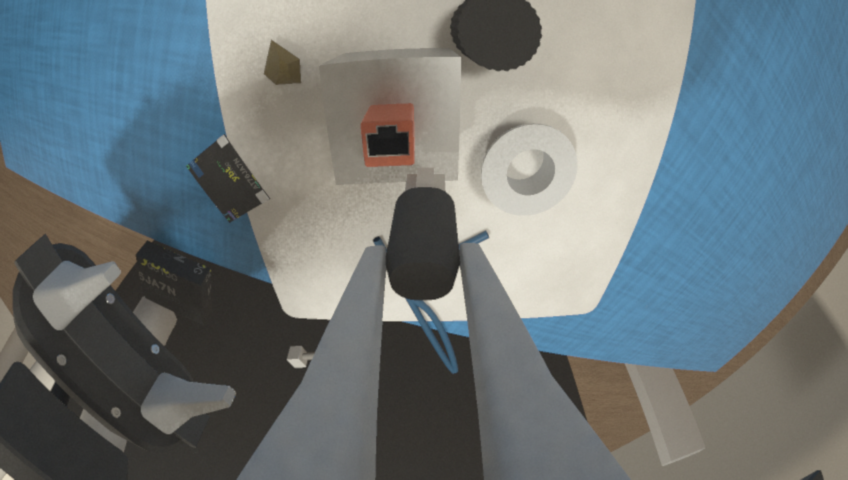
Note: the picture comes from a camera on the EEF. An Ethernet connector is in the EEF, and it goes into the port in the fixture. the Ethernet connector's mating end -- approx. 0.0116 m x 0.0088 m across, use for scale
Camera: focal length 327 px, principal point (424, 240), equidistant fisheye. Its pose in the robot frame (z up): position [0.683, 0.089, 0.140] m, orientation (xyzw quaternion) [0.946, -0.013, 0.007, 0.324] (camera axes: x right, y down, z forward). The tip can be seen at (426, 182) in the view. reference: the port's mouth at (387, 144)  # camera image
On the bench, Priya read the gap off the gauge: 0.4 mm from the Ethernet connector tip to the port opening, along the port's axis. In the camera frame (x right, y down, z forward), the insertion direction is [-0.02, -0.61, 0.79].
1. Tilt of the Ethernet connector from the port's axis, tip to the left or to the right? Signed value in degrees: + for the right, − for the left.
3
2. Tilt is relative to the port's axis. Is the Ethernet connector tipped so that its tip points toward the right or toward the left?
Its tip points toward the right.
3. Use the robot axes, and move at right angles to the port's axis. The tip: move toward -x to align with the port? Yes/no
Yes
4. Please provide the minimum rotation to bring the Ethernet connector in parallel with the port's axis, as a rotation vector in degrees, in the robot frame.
[0, 3, 0]
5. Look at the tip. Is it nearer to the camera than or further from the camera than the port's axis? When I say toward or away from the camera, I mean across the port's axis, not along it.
Further
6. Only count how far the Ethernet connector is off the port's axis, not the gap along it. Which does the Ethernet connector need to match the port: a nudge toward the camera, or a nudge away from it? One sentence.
It needs a nudge toward the camera.
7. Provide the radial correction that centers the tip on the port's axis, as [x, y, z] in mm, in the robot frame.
[-11.2, 13.4, 0.0]
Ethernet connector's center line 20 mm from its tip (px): (424, 218)
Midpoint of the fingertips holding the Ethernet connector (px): (422, 253)
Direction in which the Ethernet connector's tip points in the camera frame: [0.03, -0.61, 0.79]
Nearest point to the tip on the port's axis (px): (387, 144)
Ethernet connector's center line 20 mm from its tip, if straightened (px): (428, 218)
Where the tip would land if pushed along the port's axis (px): (426, 182)
